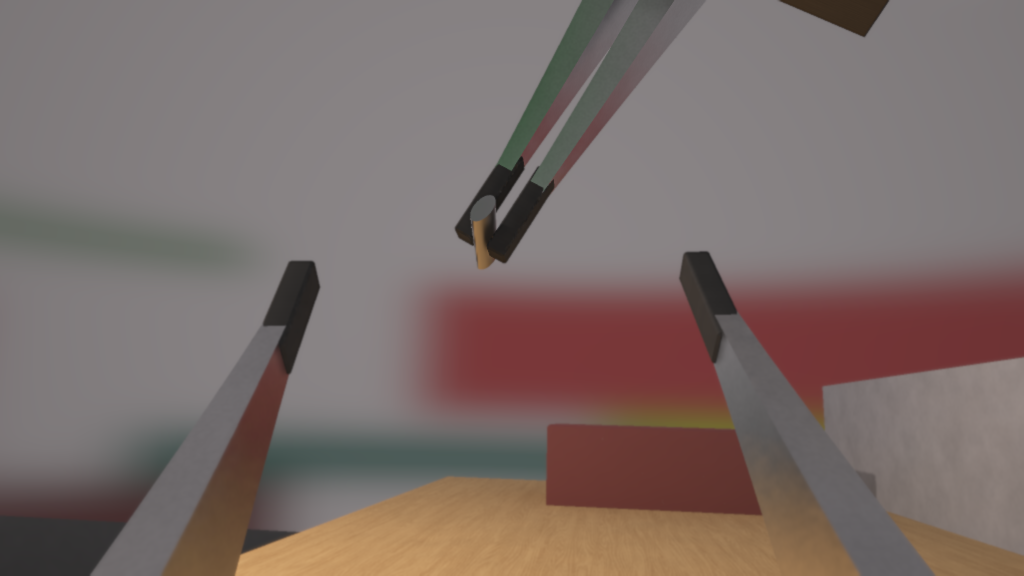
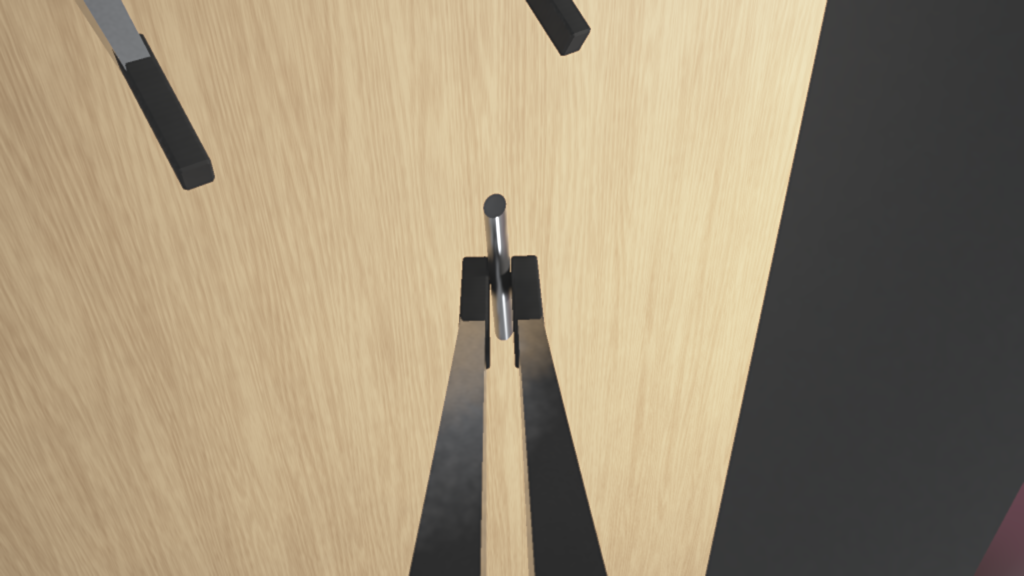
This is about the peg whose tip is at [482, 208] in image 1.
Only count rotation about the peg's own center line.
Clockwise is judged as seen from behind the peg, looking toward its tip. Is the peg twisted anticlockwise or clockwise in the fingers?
Anticlockwise
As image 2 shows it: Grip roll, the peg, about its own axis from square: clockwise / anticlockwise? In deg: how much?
5.4° clockwise
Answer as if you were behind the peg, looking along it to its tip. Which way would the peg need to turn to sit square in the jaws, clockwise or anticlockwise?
Clockwise
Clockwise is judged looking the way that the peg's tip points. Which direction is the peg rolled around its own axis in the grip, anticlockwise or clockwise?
Anticlockwise
